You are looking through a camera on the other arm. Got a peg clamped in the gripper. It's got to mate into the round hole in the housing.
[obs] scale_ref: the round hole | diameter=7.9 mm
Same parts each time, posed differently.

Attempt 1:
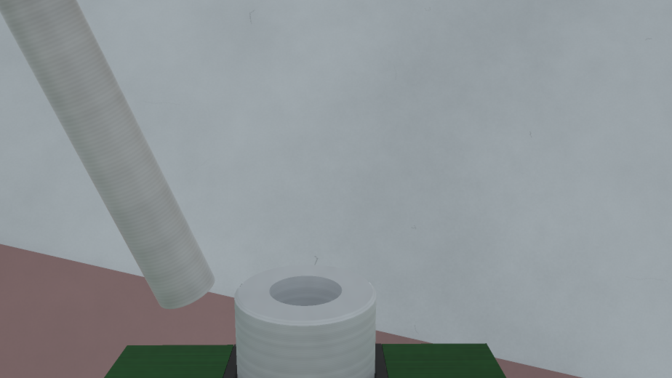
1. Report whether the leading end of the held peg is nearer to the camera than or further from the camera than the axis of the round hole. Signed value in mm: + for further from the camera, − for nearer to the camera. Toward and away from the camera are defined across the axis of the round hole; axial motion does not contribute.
-1.3
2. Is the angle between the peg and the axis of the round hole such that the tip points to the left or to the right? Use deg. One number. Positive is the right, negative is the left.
21
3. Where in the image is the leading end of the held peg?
(187, 289)

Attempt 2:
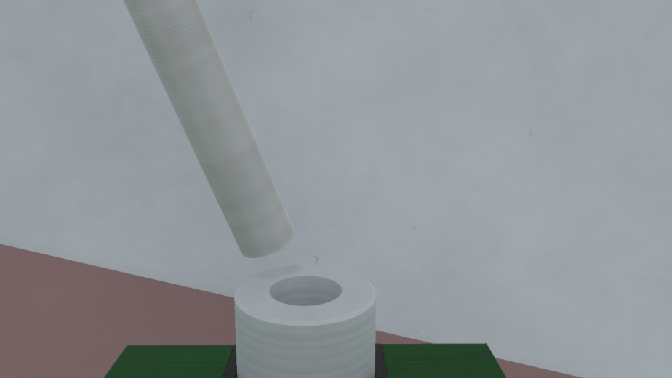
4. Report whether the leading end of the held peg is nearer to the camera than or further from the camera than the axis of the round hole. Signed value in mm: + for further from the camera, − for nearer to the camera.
2.6
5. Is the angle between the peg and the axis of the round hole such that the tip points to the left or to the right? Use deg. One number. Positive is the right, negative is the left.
19
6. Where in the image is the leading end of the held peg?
(267, 240)

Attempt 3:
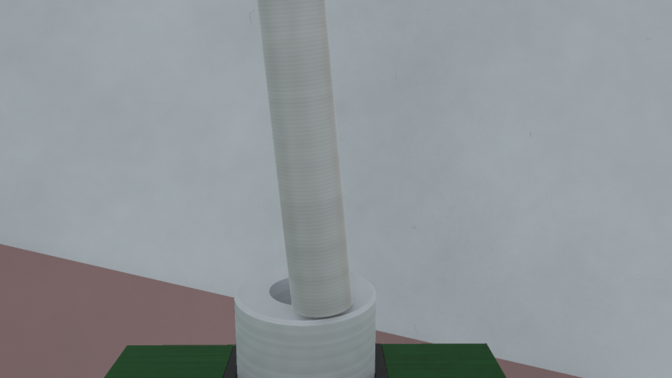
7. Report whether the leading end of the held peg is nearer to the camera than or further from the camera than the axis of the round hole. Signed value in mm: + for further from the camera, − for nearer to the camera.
-4.5
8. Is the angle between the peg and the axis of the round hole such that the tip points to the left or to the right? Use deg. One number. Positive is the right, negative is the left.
5
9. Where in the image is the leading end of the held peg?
(322, 304)

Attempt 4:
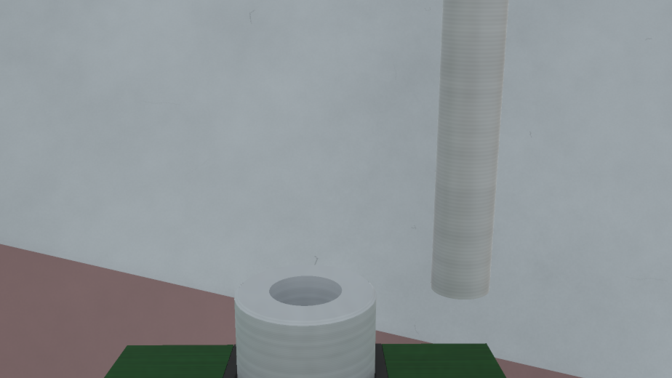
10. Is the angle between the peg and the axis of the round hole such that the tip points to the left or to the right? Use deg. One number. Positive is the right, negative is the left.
0
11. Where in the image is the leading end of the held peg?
(459, 287)

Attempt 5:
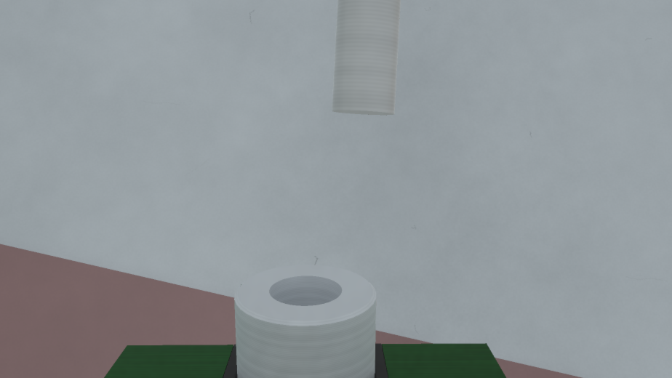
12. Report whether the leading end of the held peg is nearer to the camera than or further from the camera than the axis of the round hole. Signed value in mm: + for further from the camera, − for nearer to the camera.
-1.0
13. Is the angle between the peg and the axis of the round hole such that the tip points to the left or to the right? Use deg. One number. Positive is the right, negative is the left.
-3
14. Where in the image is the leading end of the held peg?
(363, 112)

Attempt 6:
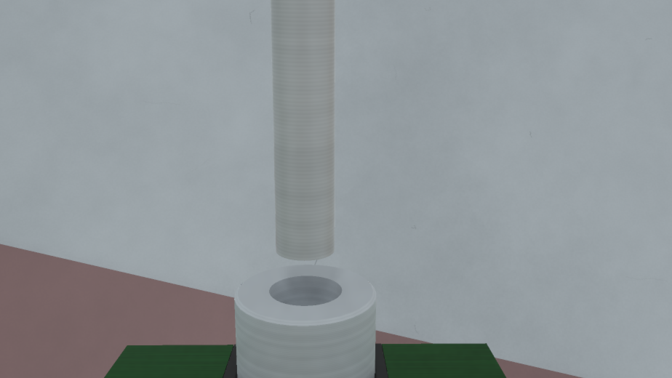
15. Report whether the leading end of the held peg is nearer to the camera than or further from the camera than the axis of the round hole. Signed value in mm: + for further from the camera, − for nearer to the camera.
0.0
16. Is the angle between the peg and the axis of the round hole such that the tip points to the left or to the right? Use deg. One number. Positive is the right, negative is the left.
0
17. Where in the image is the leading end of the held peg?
(305, 249)

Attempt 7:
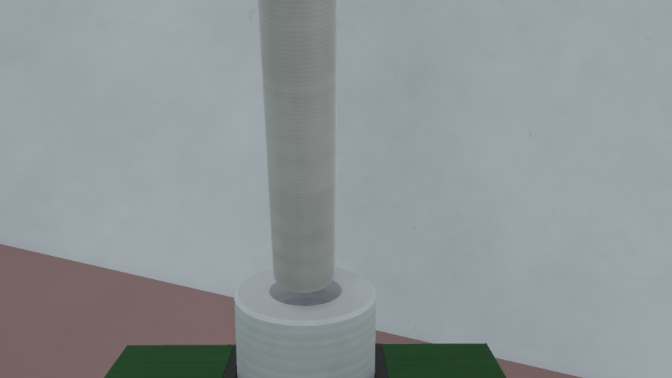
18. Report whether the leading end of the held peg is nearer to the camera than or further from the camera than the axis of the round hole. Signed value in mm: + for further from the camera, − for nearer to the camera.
-5.0
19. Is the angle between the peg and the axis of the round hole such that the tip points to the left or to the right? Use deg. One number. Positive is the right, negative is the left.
1
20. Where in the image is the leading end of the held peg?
(304, 271)

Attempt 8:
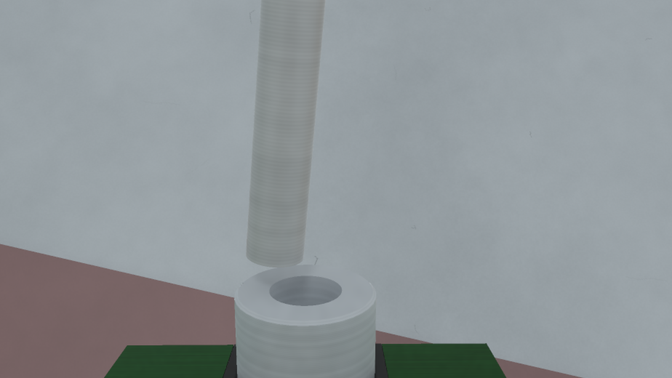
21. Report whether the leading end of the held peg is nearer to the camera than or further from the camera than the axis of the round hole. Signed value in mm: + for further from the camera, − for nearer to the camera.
1.2
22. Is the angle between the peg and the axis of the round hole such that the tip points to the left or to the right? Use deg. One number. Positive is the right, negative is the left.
-5
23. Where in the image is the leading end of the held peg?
(274, 255)
